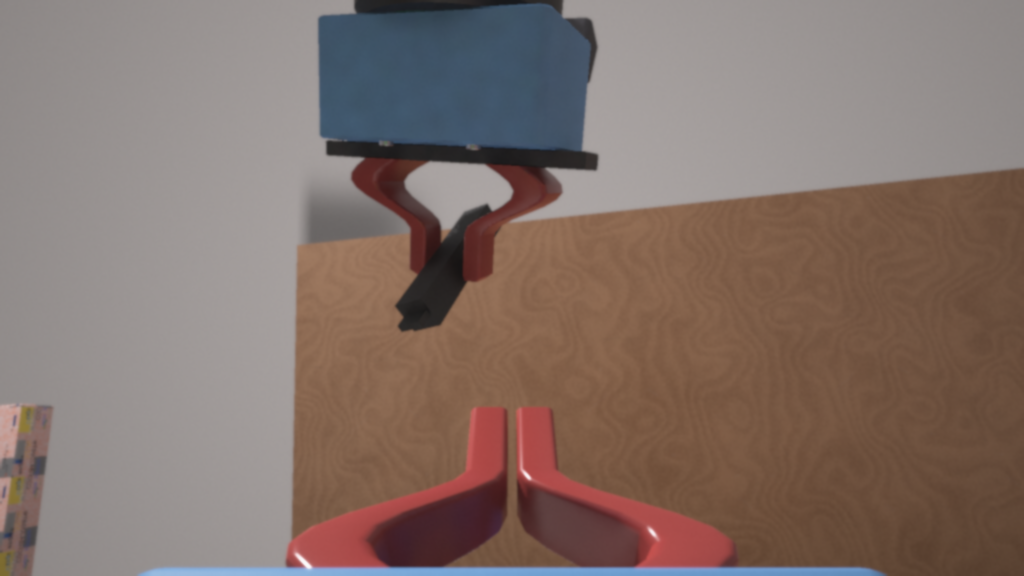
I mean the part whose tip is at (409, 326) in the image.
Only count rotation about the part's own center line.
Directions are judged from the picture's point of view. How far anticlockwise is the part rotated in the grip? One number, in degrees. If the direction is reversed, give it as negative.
+22.8

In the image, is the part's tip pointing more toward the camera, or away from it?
Toward

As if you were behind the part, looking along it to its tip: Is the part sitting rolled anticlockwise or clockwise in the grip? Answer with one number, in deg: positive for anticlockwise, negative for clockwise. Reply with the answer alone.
-22.8

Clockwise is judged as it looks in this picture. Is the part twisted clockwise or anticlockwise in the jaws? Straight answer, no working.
Anticlockwise

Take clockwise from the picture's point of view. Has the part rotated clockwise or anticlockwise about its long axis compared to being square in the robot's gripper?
Anticlockwise
